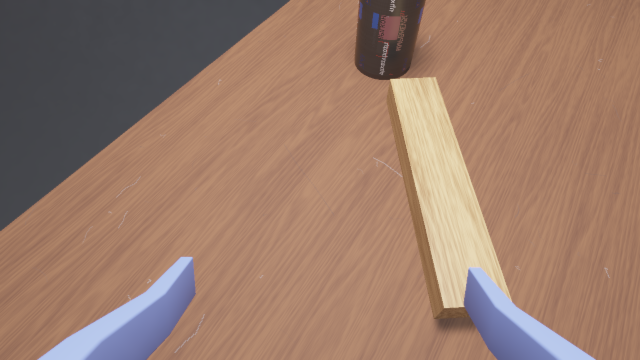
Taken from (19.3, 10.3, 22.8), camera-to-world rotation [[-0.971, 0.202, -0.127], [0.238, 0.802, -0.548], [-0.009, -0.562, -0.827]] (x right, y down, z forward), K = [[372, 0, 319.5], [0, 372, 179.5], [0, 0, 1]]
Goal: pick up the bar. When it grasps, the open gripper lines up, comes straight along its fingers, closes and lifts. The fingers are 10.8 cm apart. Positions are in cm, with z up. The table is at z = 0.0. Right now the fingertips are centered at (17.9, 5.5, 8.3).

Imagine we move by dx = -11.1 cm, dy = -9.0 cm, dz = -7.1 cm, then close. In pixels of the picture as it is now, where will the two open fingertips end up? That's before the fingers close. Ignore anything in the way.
(370, 158) and (520, 163)

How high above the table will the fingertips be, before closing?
1.2 cm

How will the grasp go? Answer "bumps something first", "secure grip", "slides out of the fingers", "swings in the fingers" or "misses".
secure grip

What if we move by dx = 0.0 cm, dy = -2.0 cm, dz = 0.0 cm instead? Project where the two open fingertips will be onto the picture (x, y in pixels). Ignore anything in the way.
(191, 233) and (444, 242)

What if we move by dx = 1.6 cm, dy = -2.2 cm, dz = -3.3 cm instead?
(178, 264) and (394, 272)

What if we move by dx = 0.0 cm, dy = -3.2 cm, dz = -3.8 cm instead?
(211, 245) and (415, 252)

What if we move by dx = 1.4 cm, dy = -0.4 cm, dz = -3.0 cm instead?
(182, 297) and (414, 306)

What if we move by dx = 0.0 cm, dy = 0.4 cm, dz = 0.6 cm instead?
(190, 281) and (476, 292)

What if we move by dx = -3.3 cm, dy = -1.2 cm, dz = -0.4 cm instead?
(271, 236) and (520, 245)

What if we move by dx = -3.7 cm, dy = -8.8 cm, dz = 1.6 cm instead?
(249, 84) and (464, 89)
